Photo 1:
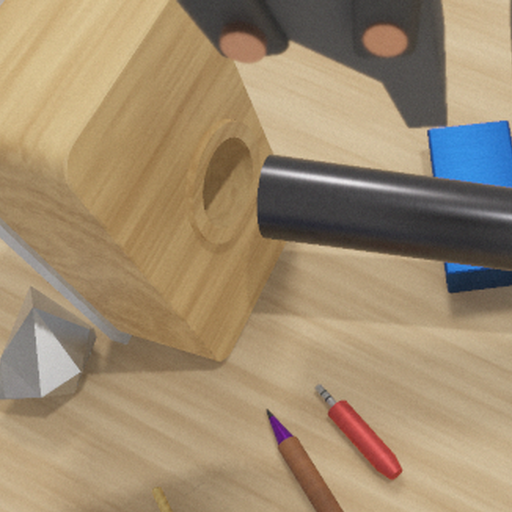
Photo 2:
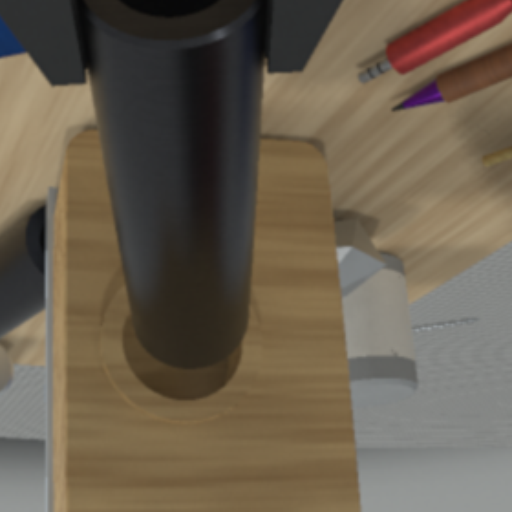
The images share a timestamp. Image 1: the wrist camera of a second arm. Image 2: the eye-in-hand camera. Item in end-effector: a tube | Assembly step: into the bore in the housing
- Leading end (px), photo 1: (268, 196)
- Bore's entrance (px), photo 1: (229, 183)
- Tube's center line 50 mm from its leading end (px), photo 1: (396, 214)
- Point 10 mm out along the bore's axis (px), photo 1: (252, 190)
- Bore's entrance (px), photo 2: (182, 341)
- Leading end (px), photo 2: (190, 314)
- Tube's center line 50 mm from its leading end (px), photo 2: (185, 226)
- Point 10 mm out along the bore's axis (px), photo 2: (189, 330)
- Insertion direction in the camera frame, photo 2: [-0.19, 0.43, 0.88]
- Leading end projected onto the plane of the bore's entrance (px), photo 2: (180, 331)
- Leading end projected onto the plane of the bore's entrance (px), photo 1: (232, 186)
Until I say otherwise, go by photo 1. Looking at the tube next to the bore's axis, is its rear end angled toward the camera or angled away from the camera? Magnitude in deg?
Away, 12 deg
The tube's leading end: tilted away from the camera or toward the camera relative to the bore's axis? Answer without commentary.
Toward
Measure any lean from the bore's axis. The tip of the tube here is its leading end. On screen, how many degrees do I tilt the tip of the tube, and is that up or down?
8°, up
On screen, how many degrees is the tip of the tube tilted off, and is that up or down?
8°, down
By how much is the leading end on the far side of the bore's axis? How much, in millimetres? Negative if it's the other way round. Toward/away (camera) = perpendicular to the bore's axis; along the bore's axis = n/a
2.9
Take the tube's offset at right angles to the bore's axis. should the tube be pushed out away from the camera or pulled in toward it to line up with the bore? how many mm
pulled in toward the camera, 2.9 mm
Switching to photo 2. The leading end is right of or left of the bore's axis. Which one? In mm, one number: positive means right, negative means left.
-0.9
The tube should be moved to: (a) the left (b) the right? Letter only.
b
